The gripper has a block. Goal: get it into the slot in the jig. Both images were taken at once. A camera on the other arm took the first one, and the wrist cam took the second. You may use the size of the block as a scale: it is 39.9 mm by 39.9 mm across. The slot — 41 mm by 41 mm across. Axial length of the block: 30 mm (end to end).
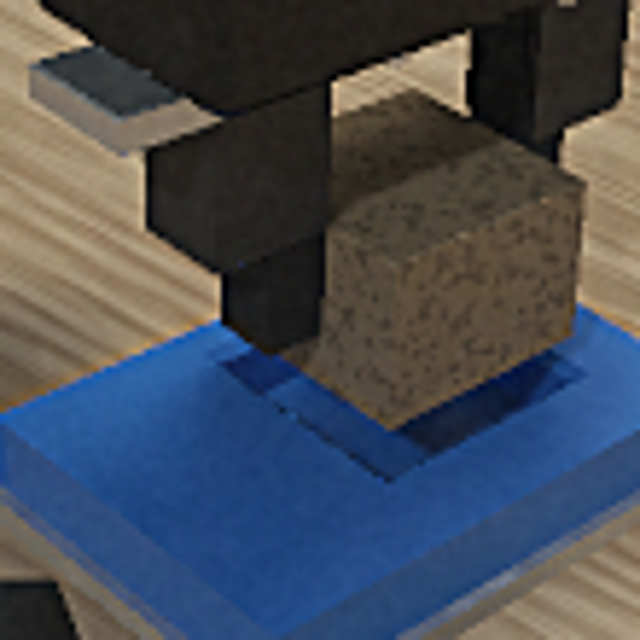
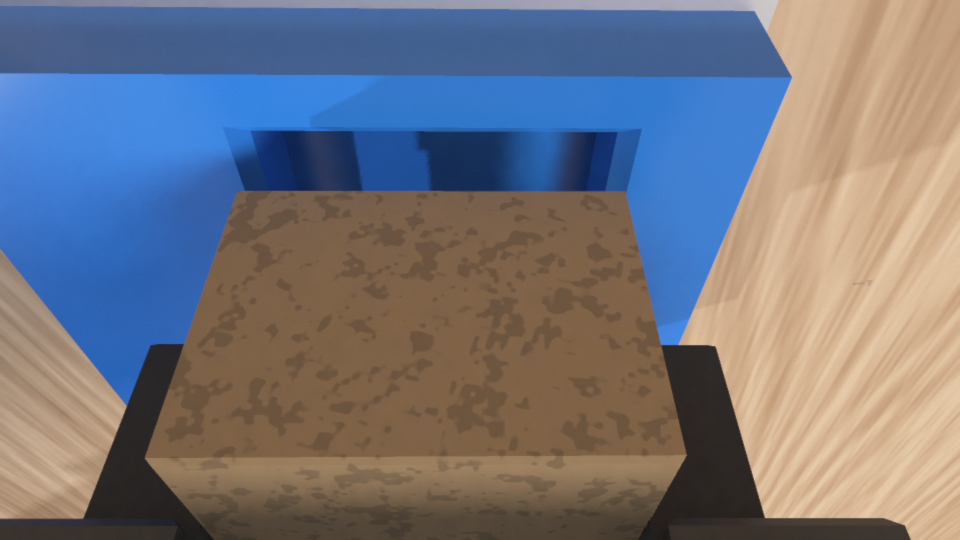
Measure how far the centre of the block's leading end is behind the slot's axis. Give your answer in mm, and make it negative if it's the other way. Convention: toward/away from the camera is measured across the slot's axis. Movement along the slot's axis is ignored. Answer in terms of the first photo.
+0.1
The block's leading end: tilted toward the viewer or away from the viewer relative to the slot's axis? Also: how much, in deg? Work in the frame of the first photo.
0.3° toward
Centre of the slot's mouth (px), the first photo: (397,364)
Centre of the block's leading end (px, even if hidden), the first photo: (399,329)
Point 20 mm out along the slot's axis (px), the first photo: (401,261)
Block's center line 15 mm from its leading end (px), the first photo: (402,250)
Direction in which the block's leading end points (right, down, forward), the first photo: [-0.11, 0.83, 0.55]
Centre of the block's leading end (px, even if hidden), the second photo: (439,306)
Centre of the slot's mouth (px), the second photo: (440,265)
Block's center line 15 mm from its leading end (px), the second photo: (435,413)
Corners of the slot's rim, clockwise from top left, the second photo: (246,141), (620,143), (575,351), (314,351)
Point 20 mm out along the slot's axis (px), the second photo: (434,398)
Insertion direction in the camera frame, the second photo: [-0.01, -0.76, 0.65]
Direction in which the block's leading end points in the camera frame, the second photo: [-0.01, -0.75, 0.66]
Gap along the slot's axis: 6.9 mm
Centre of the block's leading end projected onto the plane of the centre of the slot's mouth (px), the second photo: (440,265)
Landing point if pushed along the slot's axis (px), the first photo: (398,363)
